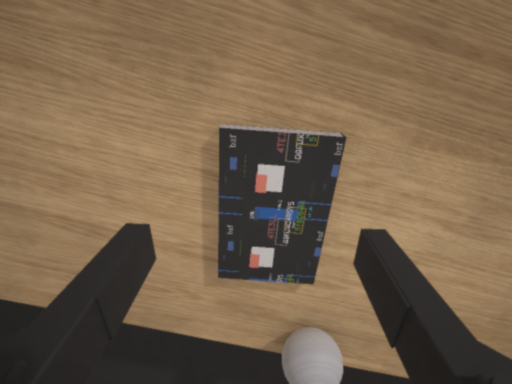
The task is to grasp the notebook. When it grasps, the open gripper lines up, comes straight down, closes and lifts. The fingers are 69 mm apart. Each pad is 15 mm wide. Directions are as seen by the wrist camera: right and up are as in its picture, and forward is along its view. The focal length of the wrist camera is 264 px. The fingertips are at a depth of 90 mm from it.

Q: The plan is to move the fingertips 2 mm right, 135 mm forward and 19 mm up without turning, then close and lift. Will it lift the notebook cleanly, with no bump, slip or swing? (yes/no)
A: no

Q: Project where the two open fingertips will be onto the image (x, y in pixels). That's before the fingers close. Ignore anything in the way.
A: [216, 189] and [298, 191]

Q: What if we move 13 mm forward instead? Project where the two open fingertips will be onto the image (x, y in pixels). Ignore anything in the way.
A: [166, 235] and [343, 239]

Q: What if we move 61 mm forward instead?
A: [194, 221] and [315, 224]

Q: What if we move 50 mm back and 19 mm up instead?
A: [24, 180] and [485, 189]

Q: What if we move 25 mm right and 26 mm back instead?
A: [213, 262] and [502, 269]

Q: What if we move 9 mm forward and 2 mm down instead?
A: [162, 243] and [347, 248]

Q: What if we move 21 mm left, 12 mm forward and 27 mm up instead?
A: [110, 165] and [289, 169]

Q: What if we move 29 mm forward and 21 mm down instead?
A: [178, 276] and [331, 280]
